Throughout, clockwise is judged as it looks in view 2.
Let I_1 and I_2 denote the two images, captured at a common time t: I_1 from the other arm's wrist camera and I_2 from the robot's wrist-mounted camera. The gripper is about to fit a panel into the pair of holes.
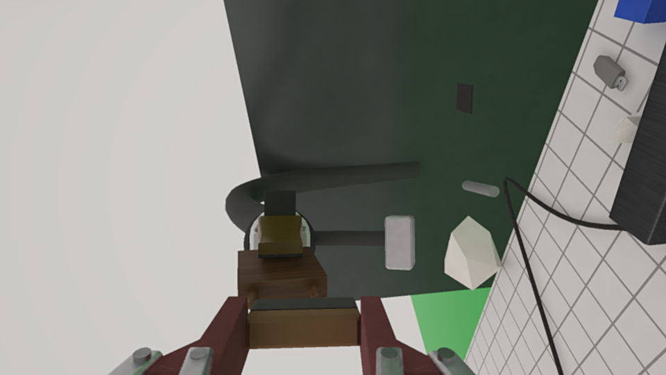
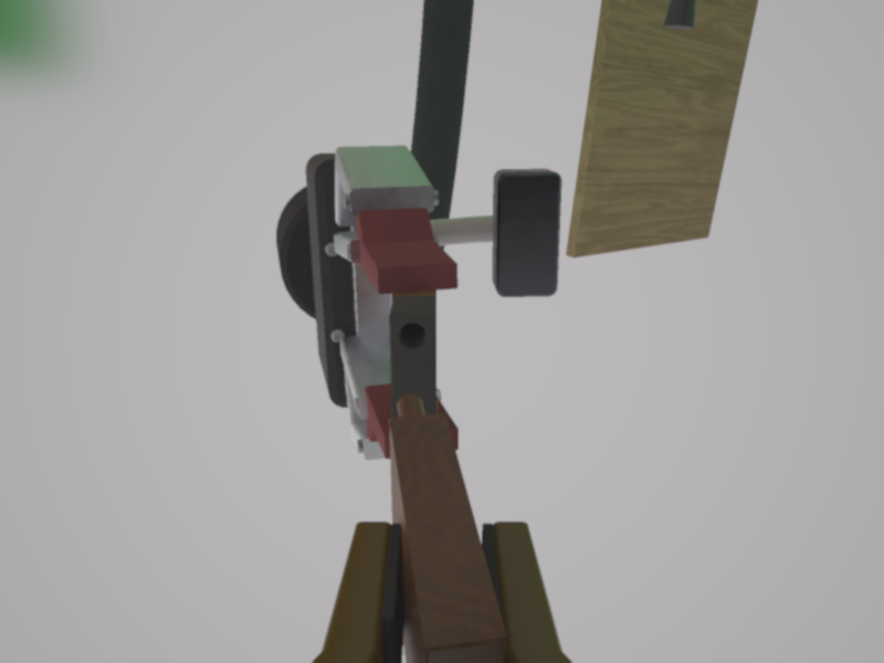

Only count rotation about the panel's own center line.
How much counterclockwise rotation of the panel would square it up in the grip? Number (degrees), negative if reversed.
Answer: +1

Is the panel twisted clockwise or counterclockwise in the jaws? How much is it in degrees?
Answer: clockwise, 1 deg
